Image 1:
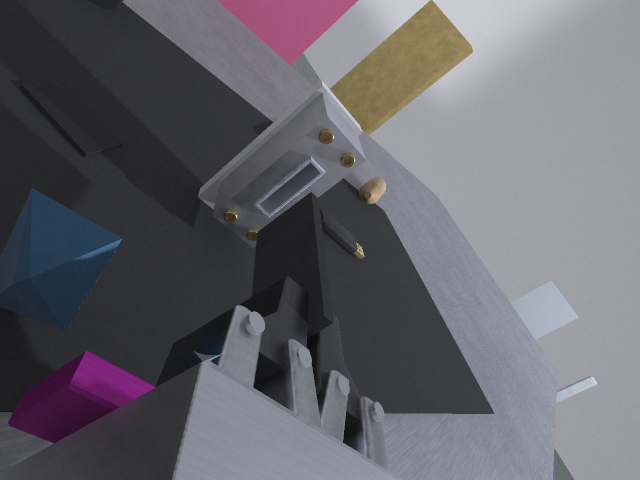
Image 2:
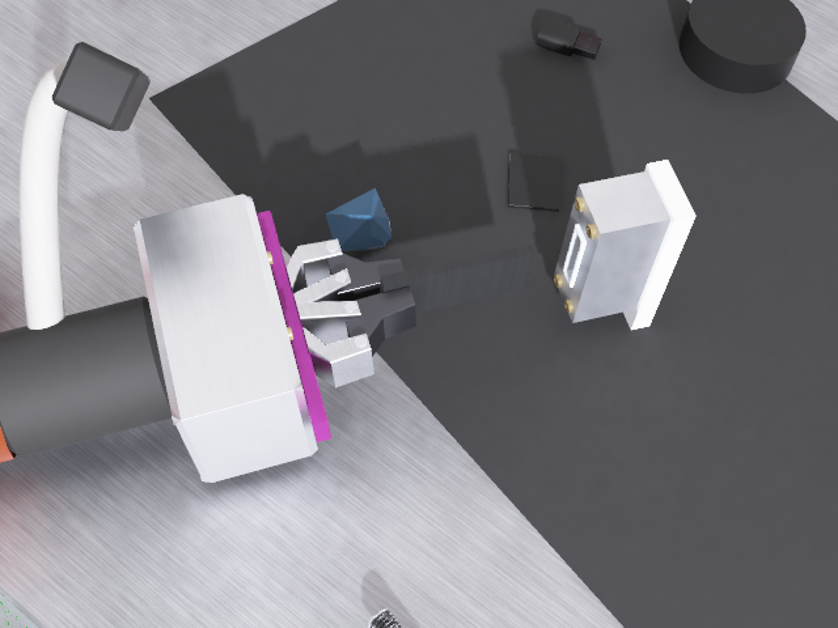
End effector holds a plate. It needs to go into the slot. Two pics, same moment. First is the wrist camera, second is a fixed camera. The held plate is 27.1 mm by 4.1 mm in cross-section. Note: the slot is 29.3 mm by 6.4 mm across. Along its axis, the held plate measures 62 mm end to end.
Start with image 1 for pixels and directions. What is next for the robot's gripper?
Shift the plate 0.8 mm right and 0.8 mm toward the camera. Then slide it straight in.
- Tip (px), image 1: (287, 215)
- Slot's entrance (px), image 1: (288, 189)
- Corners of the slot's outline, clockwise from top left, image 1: (258, 205), (310, 162), (320, 173), (268, 214)
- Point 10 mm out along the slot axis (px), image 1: (289, 202)
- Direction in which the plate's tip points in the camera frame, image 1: [-0.07, -0.59, 0.81]
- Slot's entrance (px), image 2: (572, 256)
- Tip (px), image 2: (529, 267)
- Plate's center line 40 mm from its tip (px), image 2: (434, 287)
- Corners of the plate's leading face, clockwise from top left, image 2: (532, 244), (535, 253), (525, 289), (522, 281)
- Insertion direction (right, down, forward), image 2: [0.96, -0.21, 0.19]
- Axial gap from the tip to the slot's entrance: 18.4 mm
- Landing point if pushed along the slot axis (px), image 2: (571, 258)
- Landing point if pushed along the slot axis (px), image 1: (286, 191)
